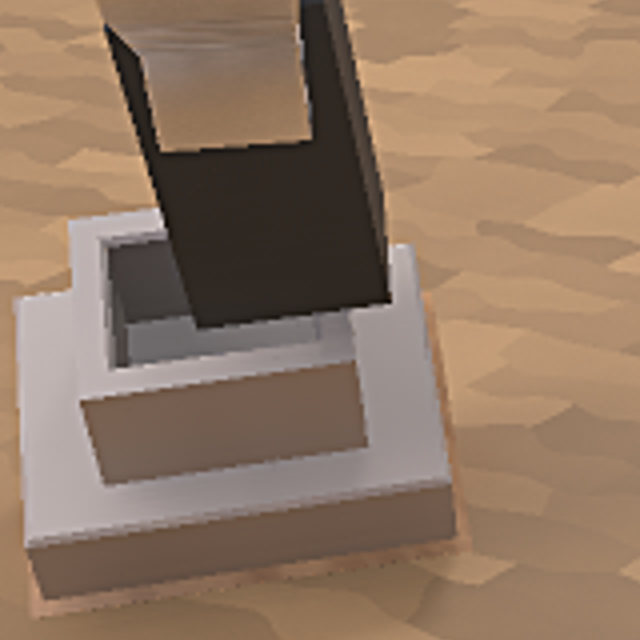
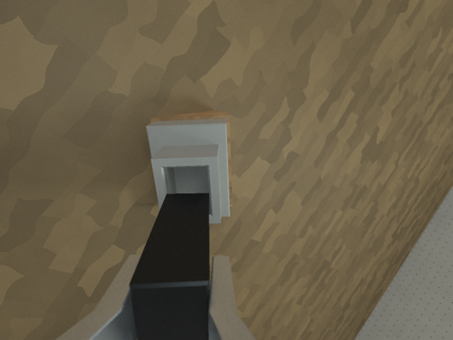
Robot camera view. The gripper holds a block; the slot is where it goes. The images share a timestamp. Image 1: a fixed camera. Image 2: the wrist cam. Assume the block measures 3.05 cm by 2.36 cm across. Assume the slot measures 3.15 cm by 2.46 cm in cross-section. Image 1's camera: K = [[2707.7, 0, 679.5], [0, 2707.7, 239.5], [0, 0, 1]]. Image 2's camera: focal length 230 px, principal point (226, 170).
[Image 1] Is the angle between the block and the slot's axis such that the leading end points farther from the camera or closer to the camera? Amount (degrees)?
Closer, 5°
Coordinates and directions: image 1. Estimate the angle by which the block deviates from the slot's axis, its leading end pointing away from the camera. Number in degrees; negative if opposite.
-5
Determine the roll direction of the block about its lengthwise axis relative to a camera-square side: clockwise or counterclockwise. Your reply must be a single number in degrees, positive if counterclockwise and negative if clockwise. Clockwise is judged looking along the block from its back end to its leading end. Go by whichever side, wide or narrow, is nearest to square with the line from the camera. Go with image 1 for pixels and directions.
-9
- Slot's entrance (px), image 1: (209, 289)
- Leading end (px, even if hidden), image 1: (293, 264)
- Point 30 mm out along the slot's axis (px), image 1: (183, 169)
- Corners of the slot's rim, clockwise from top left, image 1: (105, 242), (300, 216), (315, 336), (114, 365)
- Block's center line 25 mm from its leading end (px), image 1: (265, 156)
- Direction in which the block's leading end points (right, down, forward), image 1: [0.07, 0.66, 0.74]
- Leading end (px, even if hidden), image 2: (189, 216)
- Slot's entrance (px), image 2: (187, 193)
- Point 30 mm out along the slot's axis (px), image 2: (177, 223)
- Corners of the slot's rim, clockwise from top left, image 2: (162, 168), (207, 166), (210, 215), (170, 216)
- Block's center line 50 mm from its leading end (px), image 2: (178, 283)
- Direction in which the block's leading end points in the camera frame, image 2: [-0.08, -0.32, 0.95]
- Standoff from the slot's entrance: 3 mm
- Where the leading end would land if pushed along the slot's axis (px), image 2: (189, 213)
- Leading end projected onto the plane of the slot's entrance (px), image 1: (295, 278)
